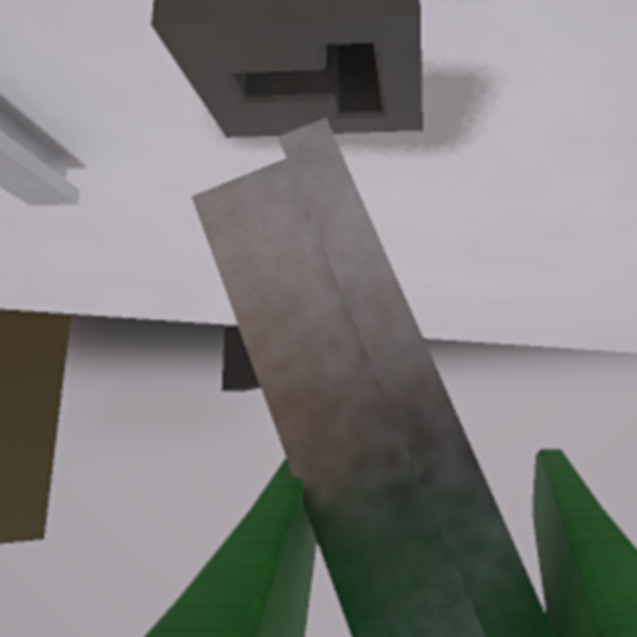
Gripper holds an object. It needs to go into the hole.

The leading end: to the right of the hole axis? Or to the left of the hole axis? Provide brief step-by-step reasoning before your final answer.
Leading end at [268, 176], hole at [308, 86]
Gap along the axis ≈ 11.5 mm
Pushed straight in, it lands at [271, 80]
Its miss has a component of 36.8 px to the left
Scale that way ≈ 9.04 px/mm
Offset = 36.8 / 9.04 = 4.1 mm
So: Left
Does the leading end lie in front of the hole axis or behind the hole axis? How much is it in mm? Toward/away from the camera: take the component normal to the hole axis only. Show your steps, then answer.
Leading end at [268, 176], hole at [308, 86]
Gap along the axis ≈ 11.5 mm
Pushed straight in, it lands at [271, 80]
Its miss has a component of 3.2 px toward the viewer
Scale that way ≈ 4.34 px/mm
Offset = 3.2 / 4.34 = 0.7 mm
So: In front, 0.7 mm
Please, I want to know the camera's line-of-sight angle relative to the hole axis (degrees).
61°
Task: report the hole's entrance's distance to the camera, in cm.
8.1 cm
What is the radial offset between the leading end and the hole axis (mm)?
4.1 mm
